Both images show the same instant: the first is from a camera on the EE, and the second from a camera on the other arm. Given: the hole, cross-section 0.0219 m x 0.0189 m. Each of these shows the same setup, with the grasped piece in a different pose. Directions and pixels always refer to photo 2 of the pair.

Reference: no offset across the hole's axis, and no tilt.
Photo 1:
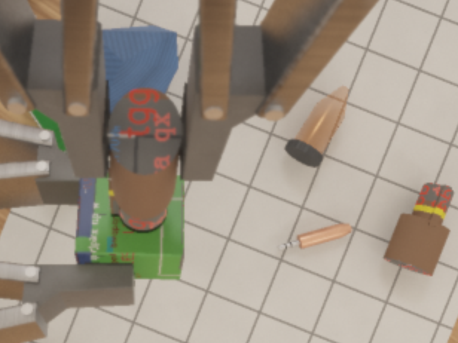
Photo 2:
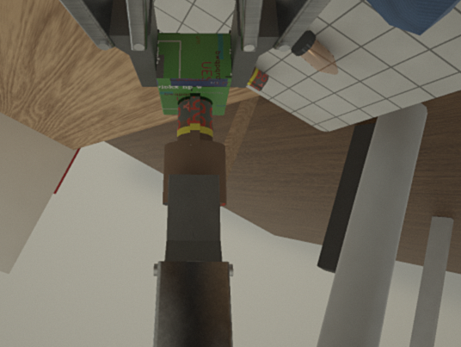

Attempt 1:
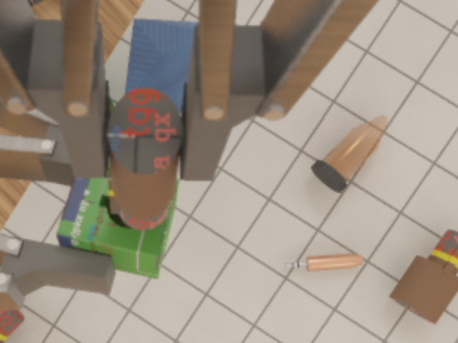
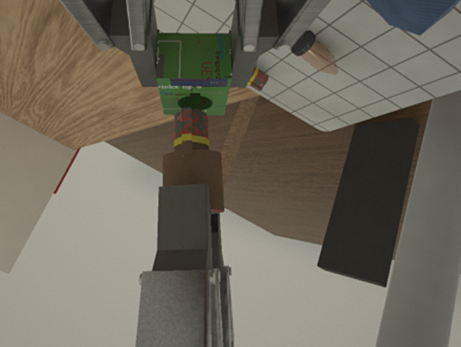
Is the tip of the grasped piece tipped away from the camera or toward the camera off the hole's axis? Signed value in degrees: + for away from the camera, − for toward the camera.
0
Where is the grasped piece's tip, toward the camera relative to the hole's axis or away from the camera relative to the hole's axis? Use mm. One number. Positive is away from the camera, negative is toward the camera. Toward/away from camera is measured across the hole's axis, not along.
5.6
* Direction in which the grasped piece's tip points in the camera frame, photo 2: [-0.03, -0.95, 0.31]

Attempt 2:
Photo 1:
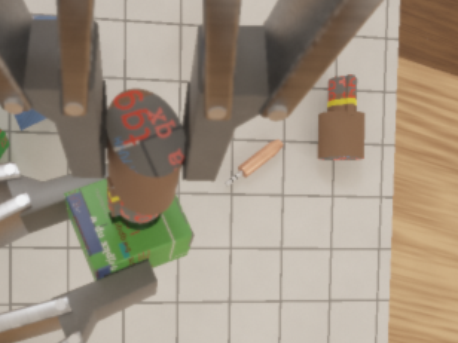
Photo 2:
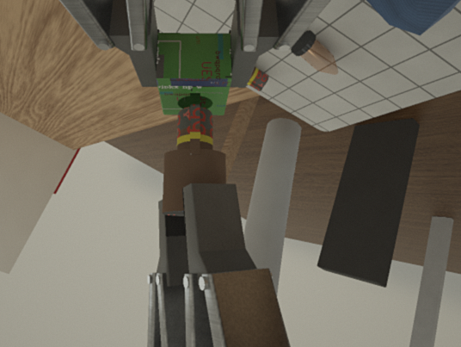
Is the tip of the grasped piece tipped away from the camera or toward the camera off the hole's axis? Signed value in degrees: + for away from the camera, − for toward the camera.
0
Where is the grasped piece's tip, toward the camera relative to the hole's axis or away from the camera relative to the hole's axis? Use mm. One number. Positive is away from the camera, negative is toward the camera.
0.0
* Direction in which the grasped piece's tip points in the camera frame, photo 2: [0.01, -0.95, 0.31]

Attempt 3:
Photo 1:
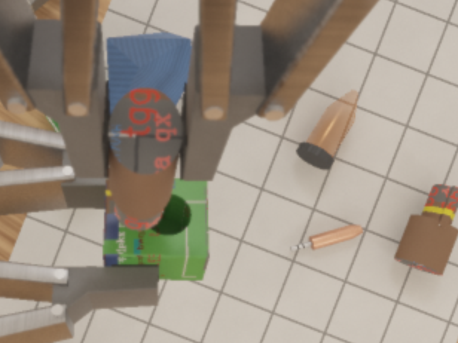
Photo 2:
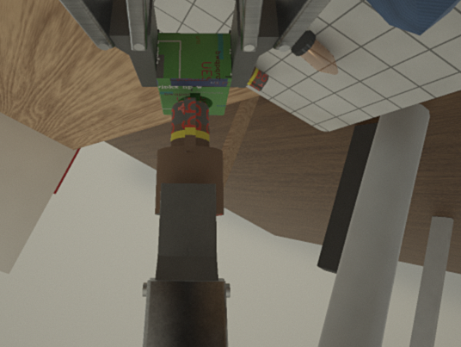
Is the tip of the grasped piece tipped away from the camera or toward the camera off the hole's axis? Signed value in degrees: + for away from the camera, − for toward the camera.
-2
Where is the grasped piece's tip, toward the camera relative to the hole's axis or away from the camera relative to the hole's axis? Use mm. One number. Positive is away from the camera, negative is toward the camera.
-11.7
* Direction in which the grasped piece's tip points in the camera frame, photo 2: [0.01, -0.96, 0.28]

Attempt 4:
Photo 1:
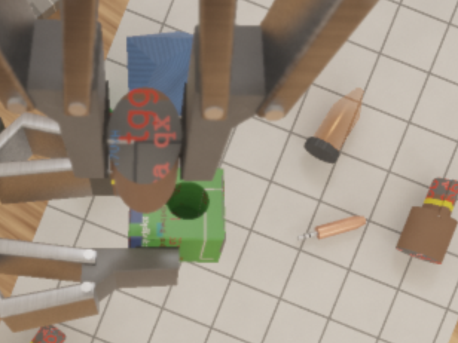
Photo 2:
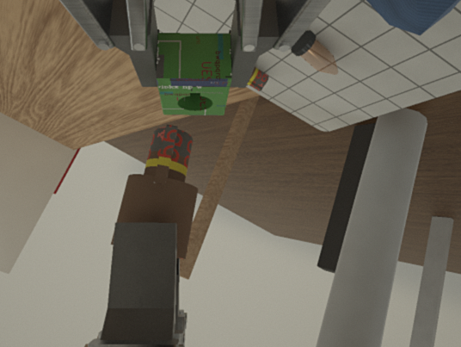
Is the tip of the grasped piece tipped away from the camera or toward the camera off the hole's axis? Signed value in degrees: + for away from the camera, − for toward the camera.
1
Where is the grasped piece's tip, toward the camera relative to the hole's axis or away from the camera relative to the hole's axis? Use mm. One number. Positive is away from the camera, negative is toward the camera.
-18.1
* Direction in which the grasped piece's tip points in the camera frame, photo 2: [0.18, -0.93, 0.33]
